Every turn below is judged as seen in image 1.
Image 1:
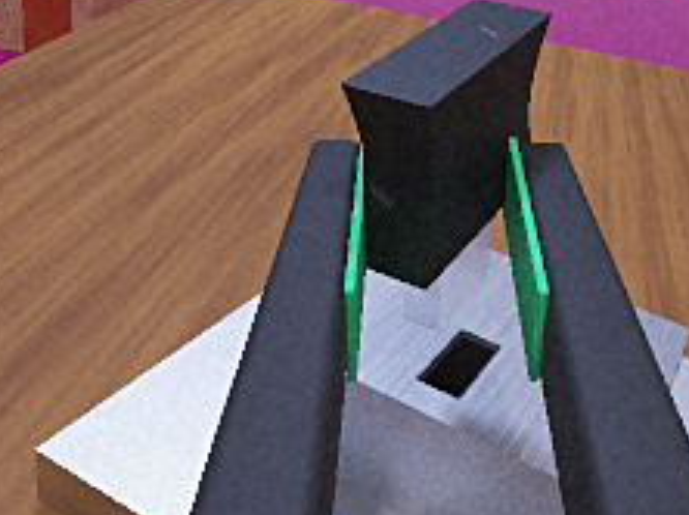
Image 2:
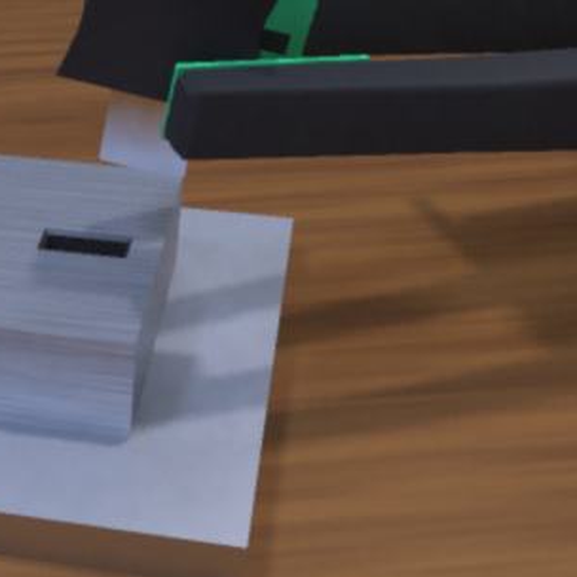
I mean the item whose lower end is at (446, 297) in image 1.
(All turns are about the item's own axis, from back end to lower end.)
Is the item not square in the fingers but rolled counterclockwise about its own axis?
No
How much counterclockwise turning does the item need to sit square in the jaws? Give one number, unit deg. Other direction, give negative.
30
